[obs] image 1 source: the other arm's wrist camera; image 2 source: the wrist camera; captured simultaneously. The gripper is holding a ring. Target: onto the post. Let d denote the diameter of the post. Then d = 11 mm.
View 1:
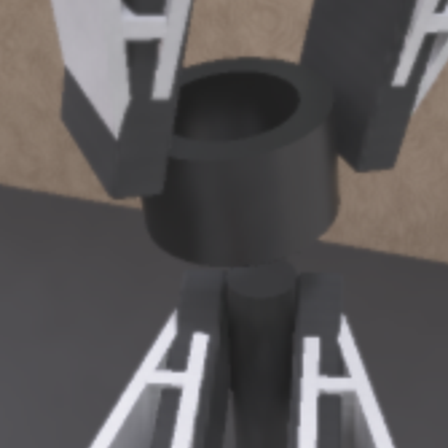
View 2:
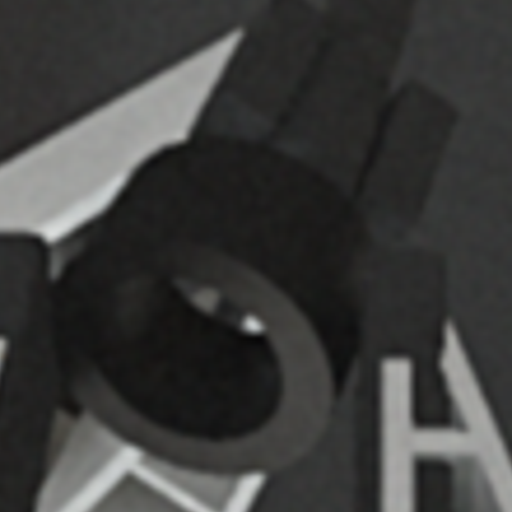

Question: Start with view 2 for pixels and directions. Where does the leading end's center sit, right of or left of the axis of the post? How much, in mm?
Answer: left, 2.7 mm
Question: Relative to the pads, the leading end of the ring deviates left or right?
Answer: right
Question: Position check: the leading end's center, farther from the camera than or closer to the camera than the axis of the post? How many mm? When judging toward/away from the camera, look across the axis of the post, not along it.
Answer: farther, 0.8 mm
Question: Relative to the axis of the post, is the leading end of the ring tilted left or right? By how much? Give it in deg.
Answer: right, 5°
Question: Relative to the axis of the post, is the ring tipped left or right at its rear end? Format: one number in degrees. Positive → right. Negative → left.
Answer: -5
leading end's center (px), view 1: (242,207)
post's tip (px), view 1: (261,276)
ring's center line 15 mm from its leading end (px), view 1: (230,116)
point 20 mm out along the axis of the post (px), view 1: (258,161)
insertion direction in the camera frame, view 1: [0.02, 0.84, 0.54]
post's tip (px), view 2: (301,184)
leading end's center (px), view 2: (245,254)
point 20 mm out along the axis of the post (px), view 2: (256,302)
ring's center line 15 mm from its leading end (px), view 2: (191,348)
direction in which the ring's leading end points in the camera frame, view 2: [0.36, -0.55, 0.75]
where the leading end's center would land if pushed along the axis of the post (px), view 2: (276,180)
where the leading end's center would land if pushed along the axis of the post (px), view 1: (245,281)
